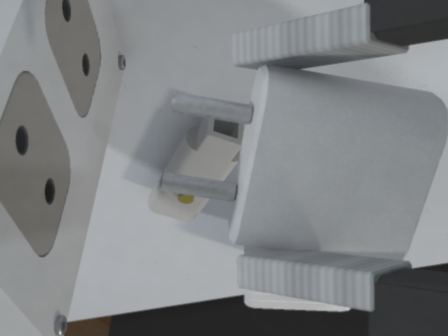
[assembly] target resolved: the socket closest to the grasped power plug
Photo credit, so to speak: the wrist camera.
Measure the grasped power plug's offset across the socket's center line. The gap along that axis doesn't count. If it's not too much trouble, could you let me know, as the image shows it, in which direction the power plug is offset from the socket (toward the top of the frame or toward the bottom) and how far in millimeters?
Toward the top of the frame, 6 mm

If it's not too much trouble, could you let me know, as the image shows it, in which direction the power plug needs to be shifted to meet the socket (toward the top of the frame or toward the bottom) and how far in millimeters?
Toward the bottom of the frame, 6 mm

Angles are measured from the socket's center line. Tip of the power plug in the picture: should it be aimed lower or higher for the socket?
lower

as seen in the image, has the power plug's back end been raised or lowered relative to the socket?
it's been lowered.

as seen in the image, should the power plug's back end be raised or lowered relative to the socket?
it should be raised.

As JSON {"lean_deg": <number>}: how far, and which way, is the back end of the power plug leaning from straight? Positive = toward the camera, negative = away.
{"lean_deg": -9.9}

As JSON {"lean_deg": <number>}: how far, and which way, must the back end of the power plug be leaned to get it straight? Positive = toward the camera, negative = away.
{"lean_deg": 9.9}

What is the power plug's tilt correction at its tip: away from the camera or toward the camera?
The tip needs 9.9° away from the camera.

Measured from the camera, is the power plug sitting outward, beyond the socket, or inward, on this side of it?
Outward
